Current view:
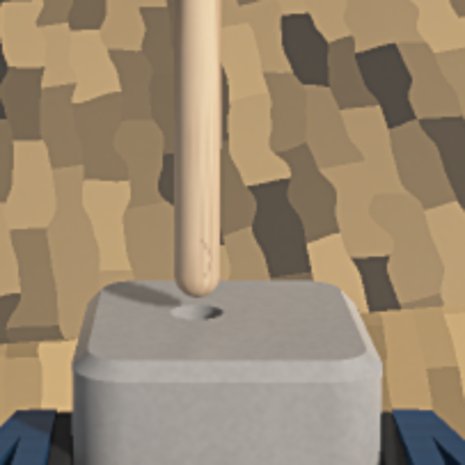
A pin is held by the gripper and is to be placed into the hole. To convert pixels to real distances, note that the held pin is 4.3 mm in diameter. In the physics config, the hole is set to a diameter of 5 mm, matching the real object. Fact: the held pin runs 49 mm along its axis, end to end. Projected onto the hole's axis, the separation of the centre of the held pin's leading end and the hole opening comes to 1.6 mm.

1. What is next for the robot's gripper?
It's lined up and straight, so guide it straight in.
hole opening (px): [196, 312]
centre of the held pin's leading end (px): [196, 296]
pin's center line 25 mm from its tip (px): [197, 29]
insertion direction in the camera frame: [0.00, 0.98, 0.20]
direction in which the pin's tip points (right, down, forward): [0.00, 0.98, 0.20]
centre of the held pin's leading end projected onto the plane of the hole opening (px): [196, 312]
